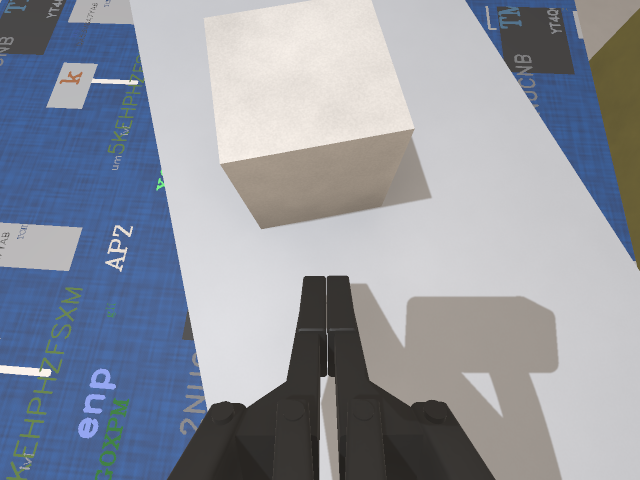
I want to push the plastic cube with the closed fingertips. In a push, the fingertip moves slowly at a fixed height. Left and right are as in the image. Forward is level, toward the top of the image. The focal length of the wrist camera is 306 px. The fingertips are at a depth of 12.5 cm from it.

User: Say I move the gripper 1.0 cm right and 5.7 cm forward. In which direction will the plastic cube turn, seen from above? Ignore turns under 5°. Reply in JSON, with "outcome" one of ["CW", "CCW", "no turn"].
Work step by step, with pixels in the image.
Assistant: The push goes from (326, 295) to (346, 172).
In the image, it goes mostly up.
The center of mass is at (306, 127). Projected to the push's height, it's at (308, 141).
The push's line passes right of the center of mass.
Pushing up, right of the center of mass, turns it counterclockwise.
Answer: {"outcome": "CCW"}

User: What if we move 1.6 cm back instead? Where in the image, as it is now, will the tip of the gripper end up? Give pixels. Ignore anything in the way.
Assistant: (326, 338)

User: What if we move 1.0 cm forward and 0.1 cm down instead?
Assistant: (326, 271)
